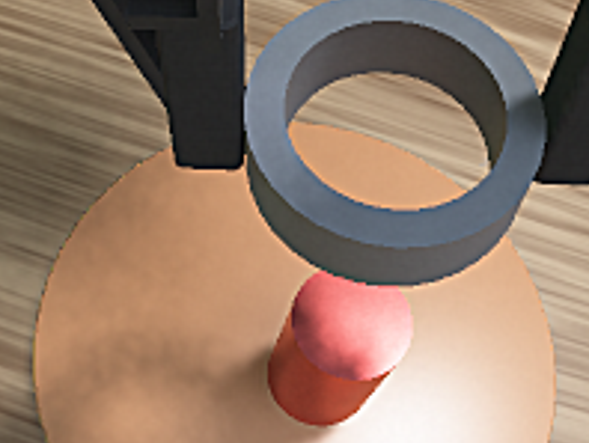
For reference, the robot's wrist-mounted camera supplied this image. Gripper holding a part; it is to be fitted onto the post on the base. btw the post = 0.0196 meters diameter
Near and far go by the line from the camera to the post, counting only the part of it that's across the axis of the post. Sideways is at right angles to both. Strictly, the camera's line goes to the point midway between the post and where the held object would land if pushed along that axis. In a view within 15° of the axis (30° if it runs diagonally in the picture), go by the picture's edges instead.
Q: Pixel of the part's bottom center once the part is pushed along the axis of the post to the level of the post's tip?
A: [320, 296]

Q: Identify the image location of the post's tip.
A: [352, 320]

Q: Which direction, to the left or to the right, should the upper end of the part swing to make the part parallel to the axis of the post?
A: Right

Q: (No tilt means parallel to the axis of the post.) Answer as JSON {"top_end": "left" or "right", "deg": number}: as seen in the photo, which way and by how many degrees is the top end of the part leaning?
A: {"top_end": "left", "deg": 6.8}

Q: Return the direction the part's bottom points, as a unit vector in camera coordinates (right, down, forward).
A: [-0.03, 0.50, 0.87]

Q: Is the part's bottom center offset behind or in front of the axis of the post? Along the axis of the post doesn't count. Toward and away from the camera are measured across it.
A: Behind

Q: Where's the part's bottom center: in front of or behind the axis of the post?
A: Behind

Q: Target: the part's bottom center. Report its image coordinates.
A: [386, 157]

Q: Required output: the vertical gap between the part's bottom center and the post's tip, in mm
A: 45

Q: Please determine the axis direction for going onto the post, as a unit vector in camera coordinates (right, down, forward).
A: [-0.15, 0.48, 0.86]

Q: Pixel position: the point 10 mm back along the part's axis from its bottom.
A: [396, 112]
